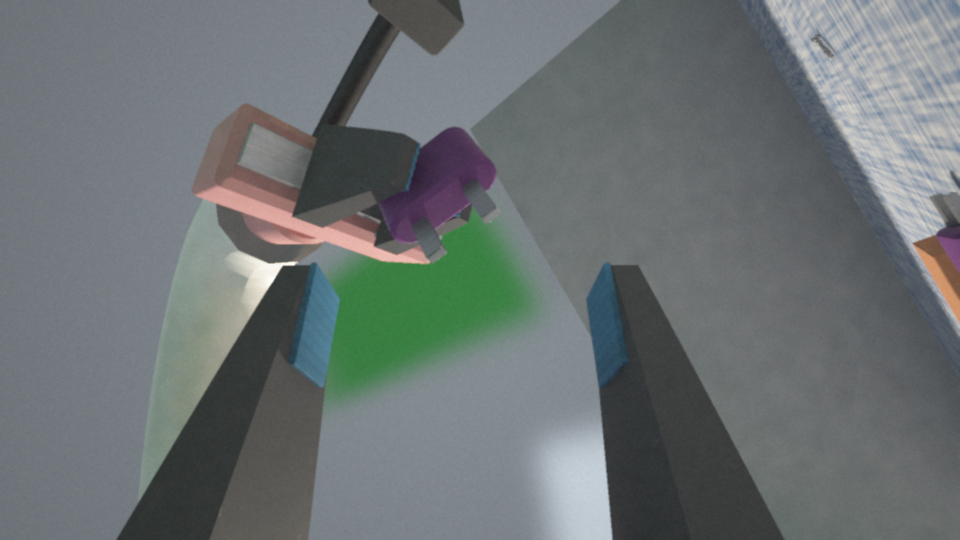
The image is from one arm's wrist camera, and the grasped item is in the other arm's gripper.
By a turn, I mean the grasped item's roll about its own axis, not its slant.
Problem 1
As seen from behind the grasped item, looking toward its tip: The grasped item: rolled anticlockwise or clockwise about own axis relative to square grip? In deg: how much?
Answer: Anticlockwise, 19°
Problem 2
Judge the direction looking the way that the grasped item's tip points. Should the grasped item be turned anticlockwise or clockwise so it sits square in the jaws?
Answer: Clockwise
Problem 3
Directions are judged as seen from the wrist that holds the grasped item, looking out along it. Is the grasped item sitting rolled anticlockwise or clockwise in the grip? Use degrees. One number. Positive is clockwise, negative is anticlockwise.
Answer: -19
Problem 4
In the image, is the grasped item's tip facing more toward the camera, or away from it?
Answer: Toward
